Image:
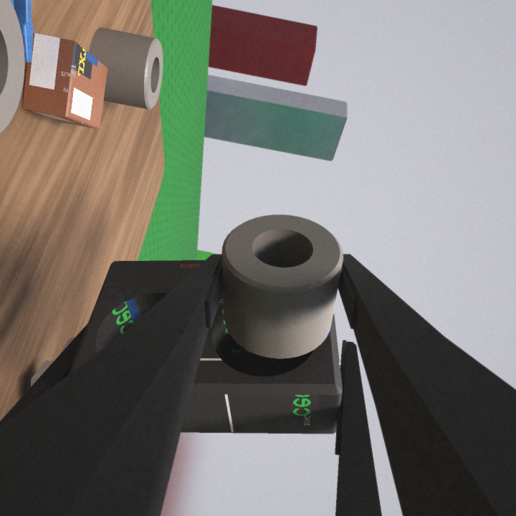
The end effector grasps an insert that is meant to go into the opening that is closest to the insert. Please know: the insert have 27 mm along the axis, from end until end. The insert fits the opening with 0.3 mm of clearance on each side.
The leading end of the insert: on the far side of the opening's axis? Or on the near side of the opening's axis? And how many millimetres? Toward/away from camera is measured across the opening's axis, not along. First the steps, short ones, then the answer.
Leading end at (277, 315), opening at (264, 330)
Gap along the axis ≈ 6.6 mm
Pushed straight in, it lands at (278, 328)
Its miss has a component of 1.4 px to the far side
Scale that way ≈ 2.49 px/mm
Offset = 1.4 / 2.49 = 0.6 mm
=> far side, 0.6 mm

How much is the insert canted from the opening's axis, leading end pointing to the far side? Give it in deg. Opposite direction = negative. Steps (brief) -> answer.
If it were straight, the insert would be seen about 40° from end-on
It's seen about 43° from end-on
Its rear end leans 43 - 40 = 3° to the far side, so its leading end points to the near side
=> -3

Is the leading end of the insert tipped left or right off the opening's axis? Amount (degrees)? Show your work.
Leading end at (277, 315)
20 mm back along its center line: (281, 266)
If it were straight, that would be at (276, 268)
The difference has a component of 4.9 px right
At about 3.57 px/mm, that's 4.9 / 3.57 = 1.4 mm
Its rear end leans asin(1.4 / 20) = 4° that way, so its leading end points left
=> left, 4 degrees

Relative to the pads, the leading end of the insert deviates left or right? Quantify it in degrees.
left, 3 degrees
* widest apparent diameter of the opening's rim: 106 px
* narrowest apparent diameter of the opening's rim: 84 px
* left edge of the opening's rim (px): (212, 333)
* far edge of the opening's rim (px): (263, 292)
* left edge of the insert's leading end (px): (224, 315)
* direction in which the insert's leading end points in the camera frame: [-0.02, 0.76, 0.65]
